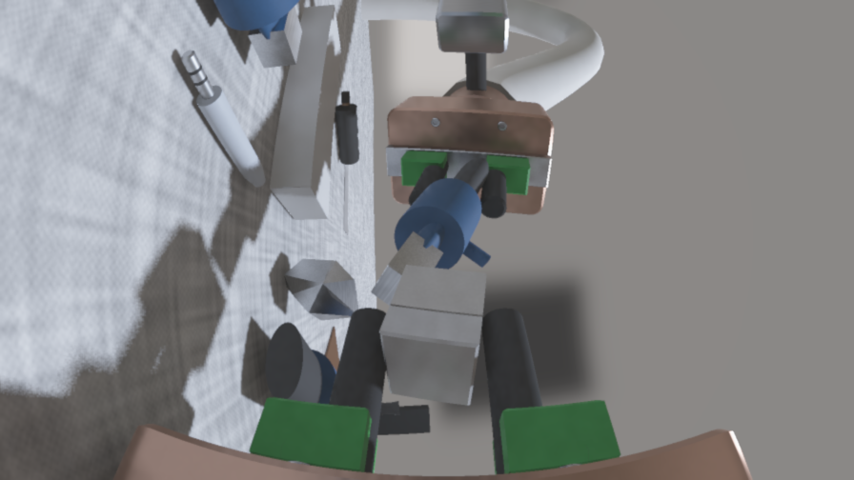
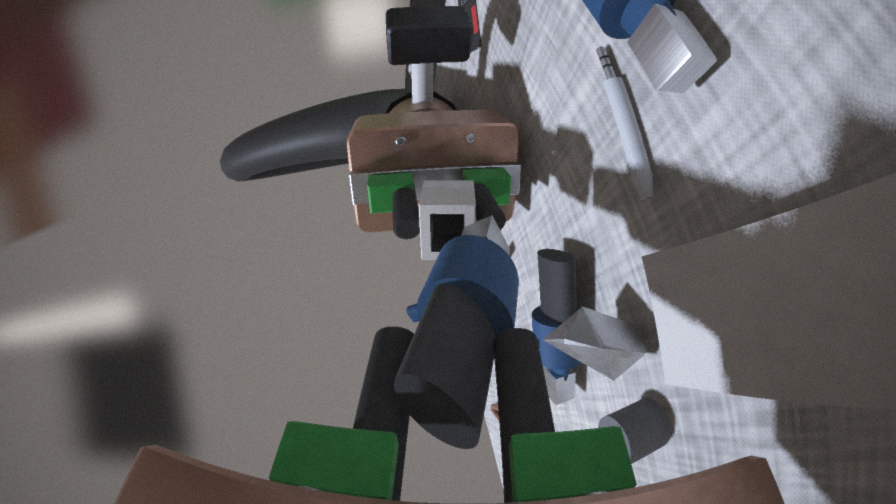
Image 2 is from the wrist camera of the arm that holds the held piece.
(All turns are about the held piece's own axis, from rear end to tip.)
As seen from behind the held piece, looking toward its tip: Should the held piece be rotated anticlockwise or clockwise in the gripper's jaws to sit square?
clockwise

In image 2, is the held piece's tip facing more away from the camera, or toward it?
away

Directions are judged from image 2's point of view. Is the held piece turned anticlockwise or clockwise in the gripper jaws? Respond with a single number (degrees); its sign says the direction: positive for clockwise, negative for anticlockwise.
-29.8
